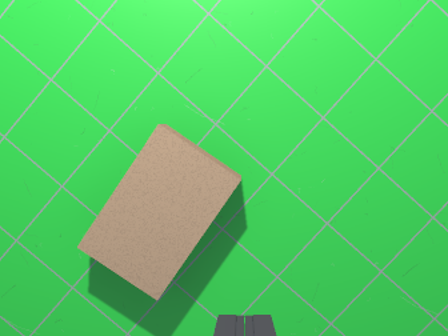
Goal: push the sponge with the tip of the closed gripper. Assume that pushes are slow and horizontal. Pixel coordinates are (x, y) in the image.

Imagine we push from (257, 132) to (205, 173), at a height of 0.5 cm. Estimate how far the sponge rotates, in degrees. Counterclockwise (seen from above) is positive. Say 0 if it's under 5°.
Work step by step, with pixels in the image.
In the image, it goes mostly left.
The center of mass is at (161, 210). Projected to the push's height, it's at (164, 207).
The push's line passes through the center of mass.
Pushing left, through the center of mass, slides it with almost no turn.
Answer: 0
